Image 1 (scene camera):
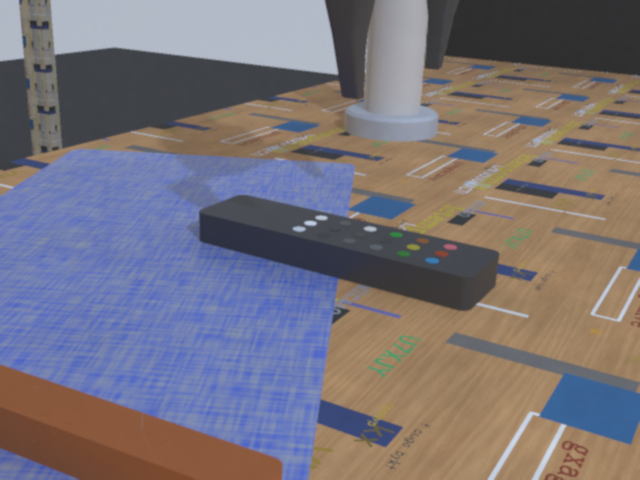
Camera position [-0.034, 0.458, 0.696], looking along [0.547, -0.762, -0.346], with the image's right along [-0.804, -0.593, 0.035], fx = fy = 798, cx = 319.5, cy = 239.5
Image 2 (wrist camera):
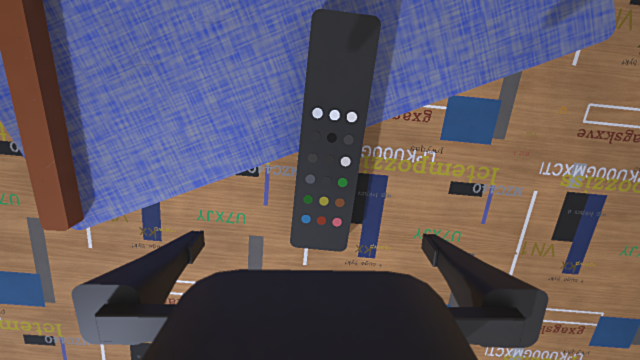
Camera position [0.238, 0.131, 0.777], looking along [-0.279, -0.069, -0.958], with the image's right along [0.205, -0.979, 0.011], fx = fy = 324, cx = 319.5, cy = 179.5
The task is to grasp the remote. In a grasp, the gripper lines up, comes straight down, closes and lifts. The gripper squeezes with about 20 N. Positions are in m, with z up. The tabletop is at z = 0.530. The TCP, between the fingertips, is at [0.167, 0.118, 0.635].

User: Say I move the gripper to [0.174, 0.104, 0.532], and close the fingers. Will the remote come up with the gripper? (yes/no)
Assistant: yes

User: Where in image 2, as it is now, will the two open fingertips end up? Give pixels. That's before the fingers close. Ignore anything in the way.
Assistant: [267, 173] and [400, 175]

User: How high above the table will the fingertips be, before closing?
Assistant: 0.002 m

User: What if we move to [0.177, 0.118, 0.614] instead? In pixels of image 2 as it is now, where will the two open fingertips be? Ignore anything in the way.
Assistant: [219, 202] and [415, 205]

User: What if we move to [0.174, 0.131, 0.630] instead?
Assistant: [182, 216] and [397, 219]

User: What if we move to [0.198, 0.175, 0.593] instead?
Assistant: [134, 137] and [319, 141]

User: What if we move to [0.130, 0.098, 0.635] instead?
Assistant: [236, 307] and [437, 309]

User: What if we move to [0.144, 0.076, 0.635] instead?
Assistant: [281, 292] and [486, 295]

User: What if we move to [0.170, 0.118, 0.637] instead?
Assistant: [203, 233] and [425, 236]

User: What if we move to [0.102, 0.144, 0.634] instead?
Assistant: [142, 336] and [338, 337]
